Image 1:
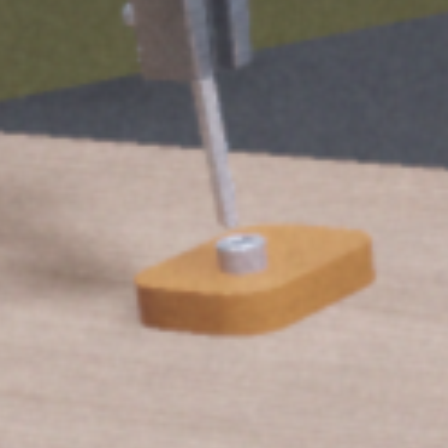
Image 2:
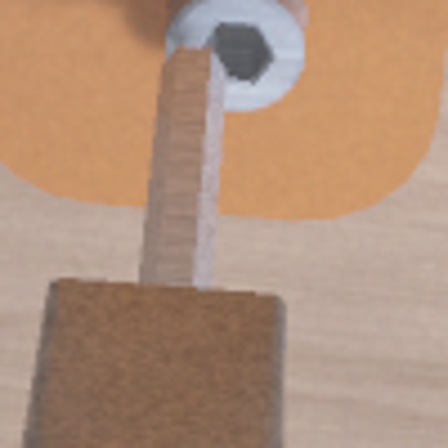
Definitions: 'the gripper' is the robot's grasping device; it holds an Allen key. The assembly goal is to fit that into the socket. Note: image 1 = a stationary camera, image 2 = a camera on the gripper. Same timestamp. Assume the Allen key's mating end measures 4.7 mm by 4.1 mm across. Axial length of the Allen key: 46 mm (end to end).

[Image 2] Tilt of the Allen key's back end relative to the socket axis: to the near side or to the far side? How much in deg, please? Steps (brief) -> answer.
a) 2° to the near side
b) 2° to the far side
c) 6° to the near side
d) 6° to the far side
Tip at (194, 67)
20 mm back along its center line: (177, 261)
If it were straight, that would be at (180, 234)
The difference has a component of 28.1 px to the far side
At about 13.3 px/mm, that's 28.1 / 13.3 = 2.1 mm
Its back end leans asin(2.1 / 20) = 6° that way, so its tip points to the near side
=> d
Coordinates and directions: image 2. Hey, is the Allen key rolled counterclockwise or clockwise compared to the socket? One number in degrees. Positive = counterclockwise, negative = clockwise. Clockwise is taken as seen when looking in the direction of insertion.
1
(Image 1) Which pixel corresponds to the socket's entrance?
(240, 240)
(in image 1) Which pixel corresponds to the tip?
(228, 223)
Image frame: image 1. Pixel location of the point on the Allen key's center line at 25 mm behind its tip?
(207, 107)
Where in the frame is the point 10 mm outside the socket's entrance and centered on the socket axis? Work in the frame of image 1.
(234, 193)
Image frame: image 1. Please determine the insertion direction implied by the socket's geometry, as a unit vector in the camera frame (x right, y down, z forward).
[0.08, 0.95, 0.30]
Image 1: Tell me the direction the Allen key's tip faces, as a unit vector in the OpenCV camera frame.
[0.13, 0.91, 0.38]
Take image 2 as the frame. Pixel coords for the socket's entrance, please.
(235, 54)
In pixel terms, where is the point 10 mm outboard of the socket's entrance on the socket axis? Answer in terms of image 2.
(230, 131)
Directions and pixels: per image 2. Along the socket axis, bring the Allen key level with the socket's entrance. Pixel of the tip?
(196, 43)
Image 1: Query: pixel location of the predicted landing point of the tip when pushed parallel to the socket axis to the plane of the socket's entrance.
(230, 238)
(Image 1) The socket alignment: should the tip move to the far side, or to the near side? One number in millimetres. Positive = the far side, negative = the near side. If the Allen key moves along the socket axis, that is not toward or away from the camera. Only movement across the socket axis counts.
-2.2
